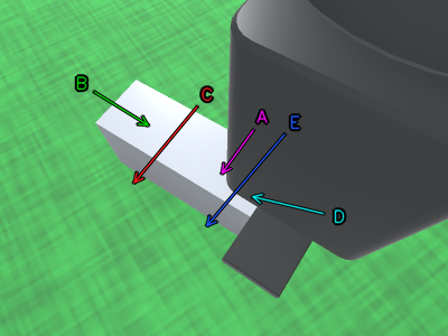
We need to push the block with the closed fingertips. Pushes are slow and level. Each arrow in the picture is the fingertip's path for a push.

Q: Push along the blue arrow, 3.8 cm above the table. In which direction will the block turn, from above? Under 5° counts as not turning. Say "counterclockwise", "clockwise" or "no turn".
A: clockwise
